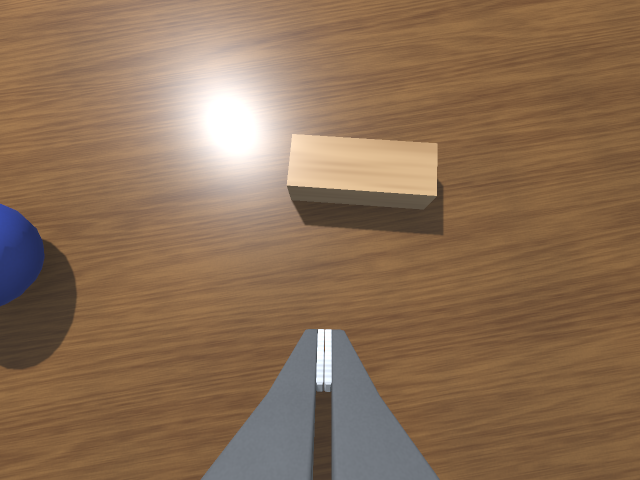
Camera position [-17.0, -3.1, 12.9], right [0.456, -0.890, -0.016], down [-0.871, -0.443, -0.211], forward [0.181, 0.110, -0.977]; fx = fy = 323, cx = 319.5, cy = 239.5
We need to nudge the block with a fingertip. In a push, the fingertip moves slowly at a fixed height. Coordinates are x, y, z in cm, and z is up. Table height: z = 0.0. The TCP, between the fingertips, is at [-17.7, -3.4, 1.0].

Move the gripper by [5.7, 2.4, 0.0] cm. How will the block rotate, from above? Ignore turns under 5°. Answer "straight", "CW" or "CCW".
CW

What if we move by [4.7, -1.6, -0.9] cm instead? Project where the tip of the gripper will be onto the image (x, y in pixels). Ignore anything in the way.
[413, 243]
